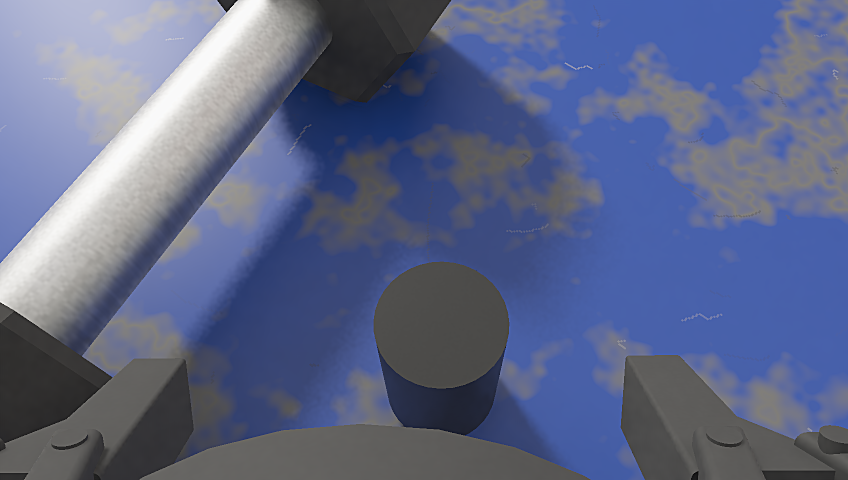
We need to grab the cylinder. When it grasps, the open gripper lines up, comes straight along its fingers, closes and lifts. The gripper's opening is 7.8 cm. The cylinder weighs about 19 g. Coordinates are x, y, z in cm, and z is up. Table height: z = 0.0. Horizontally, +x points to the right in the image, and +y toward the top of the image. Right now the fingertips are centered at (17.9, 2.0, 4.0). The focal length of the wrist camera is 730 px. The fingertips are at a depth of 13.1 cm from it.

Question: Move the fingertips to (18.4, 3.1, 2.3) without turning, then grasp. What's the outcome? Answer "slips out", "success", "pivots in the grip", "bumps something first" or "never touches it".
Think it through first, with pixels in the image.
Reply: Open fingertips: (249, 367) and (624, 365)
Their height above the table: 2.3 cm
Way in: clear.
The fingers overlap it by 1.9 cm from their tips.
Width at the pads: 2.5 cm
Once gripped, the pads press on it head-on.
Weight: about 19 g
Center of mass: (441, 357)
The pads can hold that.
Answer: success

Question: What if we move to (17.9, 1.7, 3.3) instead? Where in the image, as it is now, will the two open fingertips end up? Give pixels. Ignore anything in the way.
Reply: (199, 423) and (617, 421)
